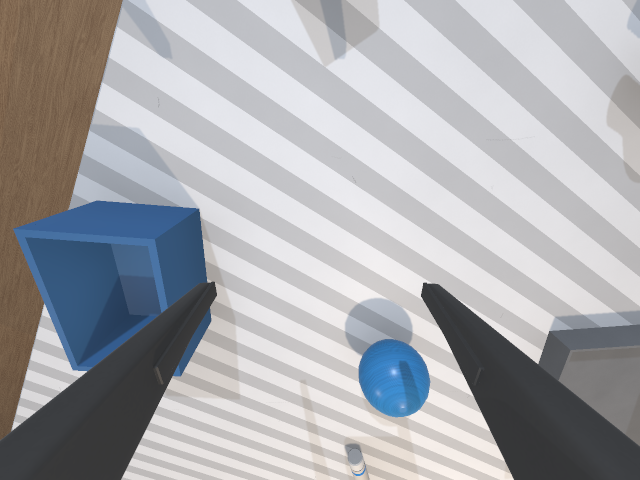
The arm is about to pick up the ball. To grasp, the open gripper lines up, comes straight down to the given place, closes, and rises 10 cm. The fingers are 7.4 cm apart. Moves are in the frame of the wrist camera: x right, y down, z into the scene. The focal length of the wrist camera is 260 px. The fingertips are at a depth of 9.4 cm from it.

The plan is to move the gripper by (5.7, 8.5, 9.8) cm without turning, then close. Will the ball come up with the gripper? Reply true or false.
true
